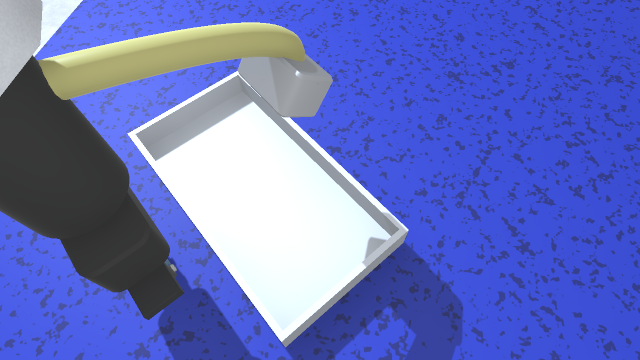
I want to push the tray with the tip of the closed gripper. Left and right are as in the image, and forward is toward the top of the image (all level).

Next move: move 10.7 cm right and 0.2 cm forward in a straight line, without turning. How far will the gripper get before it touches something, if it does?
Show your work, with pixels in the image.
Path of the gripper's tip: [159, 260] to [326, 256]
Height above the table: 0.5 cm to 0.5 cm
After 3.0 cm, a finger hits the tray at [213, 250].
Answer: About 3.0 cm
